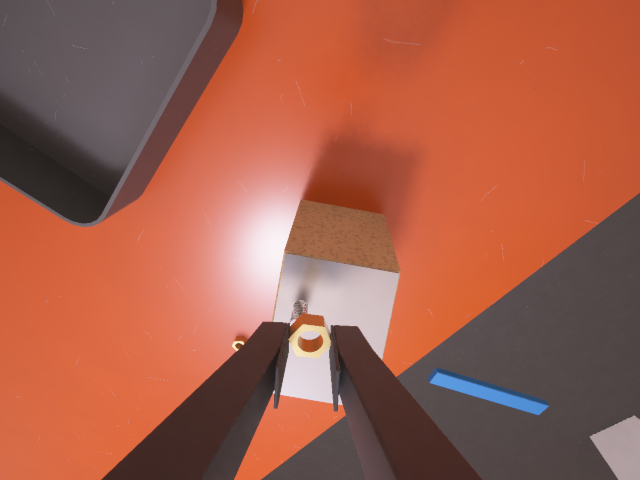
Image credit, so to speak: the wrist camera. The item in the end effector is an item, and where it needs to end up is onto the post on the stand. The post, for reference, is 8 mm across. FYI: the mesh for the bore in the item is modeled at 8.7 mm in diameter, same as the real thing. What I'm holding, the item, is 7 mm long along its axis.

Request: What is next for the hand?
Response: Tilt the item's rear end 5 degrees to the left and 15 degrees nearer to the camera, pivoting on its leading end. Shift the item 5.0 mm to the left and 9.0 mm further from the camera. Then guide it straight on.
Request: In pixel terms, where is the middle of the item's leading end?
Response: x=309, y=329
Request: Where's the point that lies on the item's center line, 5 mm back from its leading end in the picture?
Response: x=310, y=338
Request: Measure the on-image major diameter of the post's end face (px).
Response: 18 px
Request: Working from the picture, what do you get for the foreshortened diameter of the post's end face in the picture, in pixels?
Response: 17 px
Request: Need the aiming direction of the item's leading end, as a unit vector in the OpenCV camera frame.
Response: [-0.06, -0.34, 0.94]
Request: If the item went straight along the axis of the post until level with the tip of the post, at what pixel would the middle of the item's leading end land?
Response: x=311, y=308
